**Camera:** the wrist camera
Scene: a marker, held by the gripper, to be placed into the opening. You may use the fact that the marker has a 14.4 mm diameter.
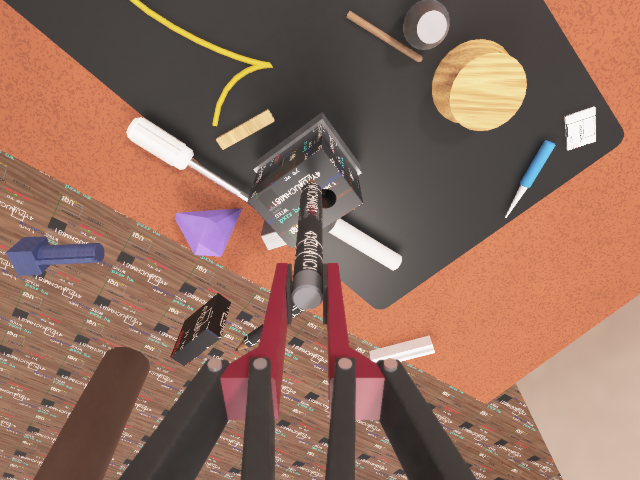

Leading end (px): (312, 179)
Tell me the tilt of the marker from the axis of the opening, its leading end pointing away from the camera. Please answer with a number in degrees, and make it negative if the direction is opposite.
0.0
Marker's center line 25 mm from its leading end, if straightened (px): (311, 194)
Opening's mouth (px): (325, 198)
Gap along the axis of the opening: 0 mm
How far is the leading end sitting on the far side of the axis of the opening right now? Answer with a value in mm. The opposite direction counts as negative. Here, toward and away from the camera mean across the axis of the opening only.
-16
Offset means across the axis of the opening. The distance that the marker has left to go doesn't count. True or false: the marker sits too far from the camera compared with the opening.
False
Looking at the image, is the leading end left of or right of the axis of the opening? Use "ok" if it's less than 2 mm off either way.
Left
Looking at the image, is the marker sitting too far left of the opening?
Yes
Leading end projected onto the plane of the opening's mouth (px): (312, 179)
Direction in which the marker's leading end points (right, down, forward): [0.00, -0.52, 0.85]
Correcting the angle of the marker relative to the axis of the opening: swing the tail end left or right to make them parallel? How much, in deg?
0.0°
